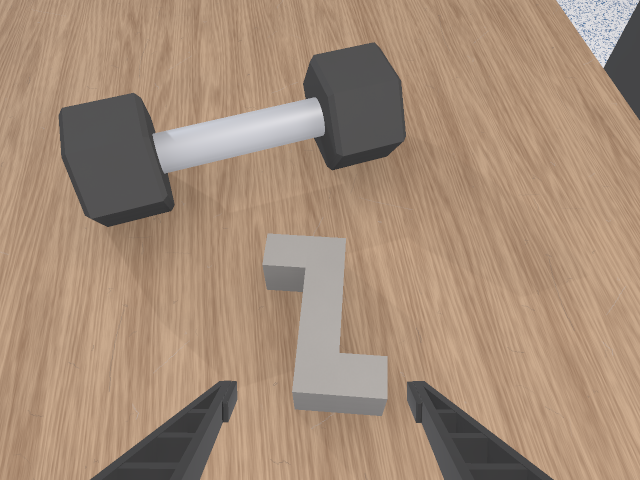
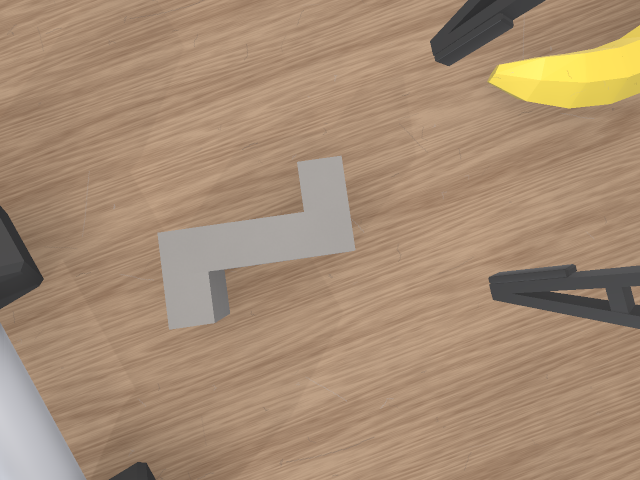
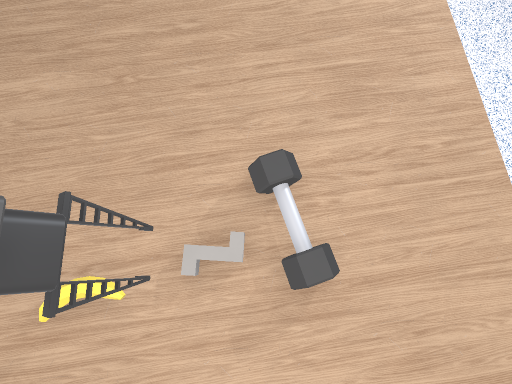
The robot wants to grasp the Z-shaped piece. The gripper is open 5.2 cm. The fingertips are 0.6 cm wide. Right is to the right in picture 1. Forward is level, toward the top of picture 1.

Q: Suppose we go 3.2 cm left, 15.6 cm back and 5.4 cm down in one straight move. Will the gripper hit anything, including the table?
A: No.
